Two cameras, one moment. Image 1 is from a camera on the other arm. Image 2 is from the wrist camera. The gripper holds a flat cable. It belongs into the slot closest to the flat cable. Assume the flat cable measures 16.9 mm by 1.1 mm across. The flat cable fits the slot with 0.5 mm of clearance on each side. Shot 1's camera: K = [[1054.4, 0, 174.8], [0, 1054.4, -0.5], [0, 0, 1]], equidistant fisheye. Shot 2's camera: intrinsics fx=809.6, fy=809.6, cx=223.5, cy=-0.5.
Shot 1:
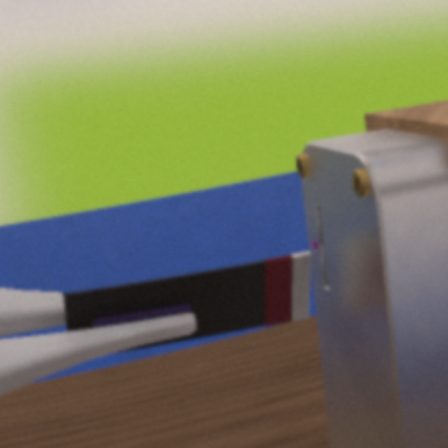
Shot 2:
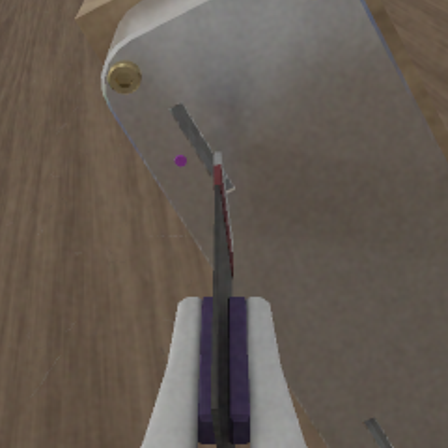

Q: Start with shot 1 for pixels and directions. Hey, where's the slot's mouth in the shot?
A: (322, 247)
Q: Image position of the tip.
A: (309, 285)
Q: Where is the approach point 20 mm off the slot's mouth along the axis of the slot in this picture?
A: (232, 264)
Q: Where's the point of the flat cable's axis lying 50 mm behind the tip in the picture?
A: (77, 325)
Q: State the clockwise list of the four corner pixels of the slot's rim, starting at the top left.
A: (316, 206), (319, 207), (328, 288), (325, 286)
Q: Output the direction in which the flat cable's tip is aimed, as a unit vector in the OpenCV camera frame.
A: [0.97, -0.11, 0.21]
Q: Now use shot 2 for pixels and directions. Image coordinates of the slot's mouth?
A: (202, 149)
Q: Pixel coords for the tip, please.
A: (223, 197)
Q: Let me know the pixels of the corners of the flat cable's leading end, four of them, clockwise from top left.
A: (214, 152), (221, 151), (233, 241), (226, 241)
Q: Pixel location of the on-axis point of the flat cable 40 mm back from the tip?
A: (223, 383)
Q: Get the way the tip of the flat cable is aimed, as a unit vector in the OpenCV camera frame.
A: [0.00, -0.31, 0.95]
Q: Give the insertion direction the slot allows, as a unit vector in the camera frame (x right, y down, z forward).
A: [0.00, -0.31, 0.95]
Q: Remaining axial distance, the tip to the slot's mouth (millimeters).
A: 3.8 mm
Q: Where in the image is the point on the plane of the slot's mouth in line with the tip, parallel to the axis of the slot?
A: (223, 185)
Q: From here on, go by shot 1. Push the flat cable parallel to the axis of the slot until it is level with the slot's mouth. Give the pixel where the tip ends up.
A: (325, 281)
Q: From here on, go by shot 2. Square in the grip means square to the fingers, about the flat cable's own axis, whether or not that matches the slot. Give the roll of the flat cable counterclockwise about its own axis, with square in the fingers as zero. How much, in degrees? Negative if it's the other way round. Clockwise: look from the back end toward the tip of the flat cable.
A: 7
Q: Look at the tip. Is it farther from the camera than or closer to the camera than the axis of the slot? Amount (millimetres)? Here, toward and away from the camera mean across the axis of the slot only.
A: farther, 6.7 mm
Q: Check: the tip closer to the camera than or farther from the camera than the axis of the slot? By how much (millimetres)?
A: farther, 6.7 mm
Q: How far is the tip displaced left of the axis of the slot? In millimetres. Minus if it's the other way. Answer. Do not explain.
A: -3.7
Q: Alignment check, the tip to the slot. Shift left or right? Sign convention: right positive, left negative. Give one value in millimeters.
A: -3.7
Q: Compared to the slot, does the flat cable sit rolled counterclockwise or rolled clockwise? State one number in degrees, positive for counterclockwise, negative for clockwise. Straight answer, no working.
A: -22
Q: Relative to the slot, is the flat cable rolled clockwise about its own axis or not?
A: yes
